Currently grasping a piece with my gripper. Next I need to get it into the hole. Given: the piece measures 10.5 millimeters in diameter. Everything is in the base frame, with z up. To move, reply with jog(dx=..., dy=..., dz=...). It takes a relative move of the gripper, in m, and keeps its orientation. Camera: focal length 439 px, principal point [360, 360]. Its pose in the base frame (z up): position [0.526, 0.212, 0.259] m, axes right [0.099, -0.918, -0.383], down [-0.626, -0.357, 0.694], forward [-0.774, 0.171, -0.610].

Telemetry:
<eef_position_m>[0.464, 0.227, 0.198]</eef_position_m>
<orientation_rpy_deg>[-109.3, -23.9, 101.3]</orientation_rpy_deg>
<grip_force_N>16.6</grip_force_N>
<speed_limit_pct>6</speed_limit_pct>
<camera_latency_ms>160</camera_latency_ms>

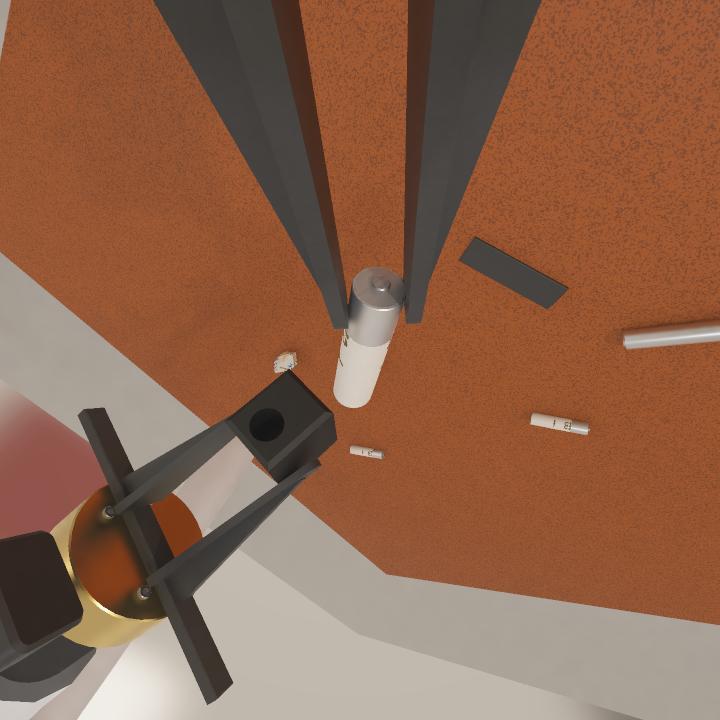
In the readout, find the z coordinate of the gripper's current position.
0.198
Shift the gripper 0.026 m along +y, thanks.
jog(dx=0.000, dy=0.026, dz=0.000)
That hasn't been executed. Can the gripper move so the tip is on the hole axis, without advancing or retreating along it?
jog(dx=-0.003, dy=0.024, dz=0.012)
